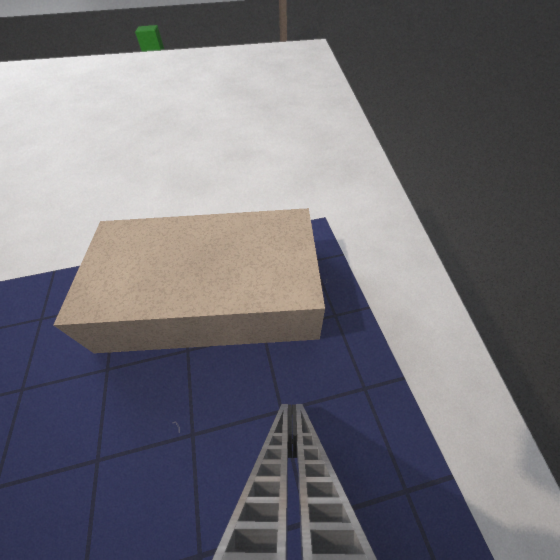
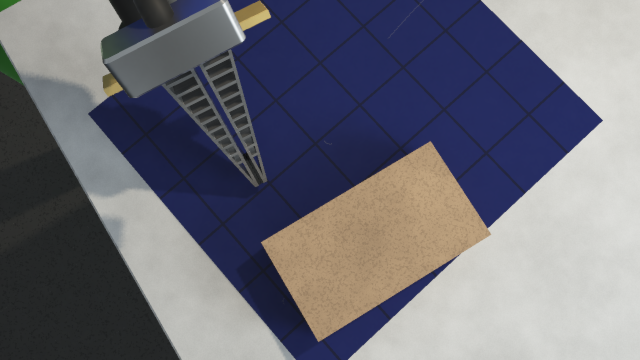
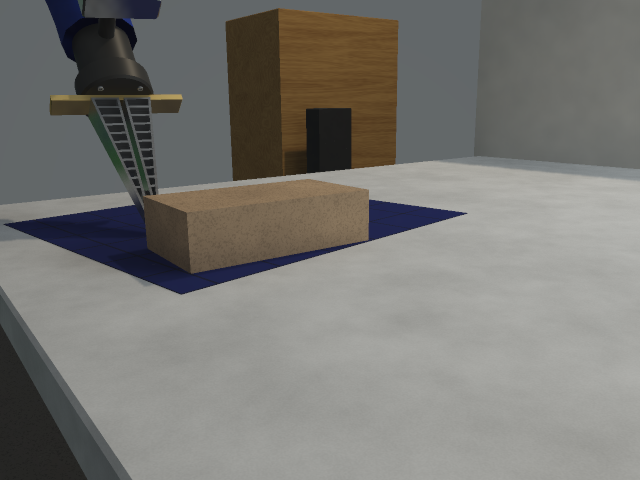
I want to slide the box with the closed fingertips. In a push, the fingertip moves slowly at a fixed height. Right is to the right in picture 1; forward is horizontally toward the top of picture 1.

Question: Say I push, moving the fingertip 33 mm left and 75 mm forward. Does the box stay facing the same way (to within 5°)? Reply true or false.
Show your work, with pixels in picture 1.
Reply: The push goes from (292, 414) to (240, 294).
In picture 1, it goes mostly up.
The center of mass is at (205, 277). Projected to the push's height, it's at (208, 285).
The push's line passes right of the center of mass.
Pushing up, right of the center of mass, turns it counterclockwise.
Answer: false
